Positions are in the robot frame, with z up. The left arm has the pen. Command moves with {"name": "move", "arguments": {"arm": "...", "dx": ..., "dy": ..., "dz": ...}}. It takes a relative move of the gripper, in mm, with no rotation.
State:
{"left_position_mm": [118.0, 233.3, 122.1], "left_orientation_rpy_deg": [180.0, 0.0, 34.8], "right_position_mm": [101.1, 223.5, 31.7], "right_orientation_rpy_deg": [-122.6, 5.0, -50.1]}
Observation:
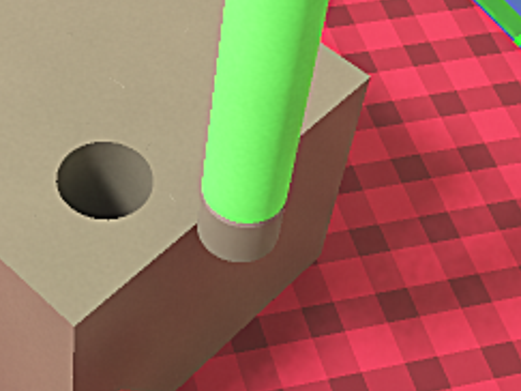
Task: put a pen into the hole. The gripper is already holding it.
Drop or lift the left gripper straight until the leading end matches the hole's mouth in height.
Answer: {"name": "move", "arguments": {"arm": "left", "dx": 0.0, "dy": 0.0, "dz": -0.2}}
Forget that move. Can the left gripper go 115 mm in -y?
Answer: {"name": "move", "arguments": {"arm": "left", "dx": 0.0, "dy": -115.0, "dz": 0.0}}
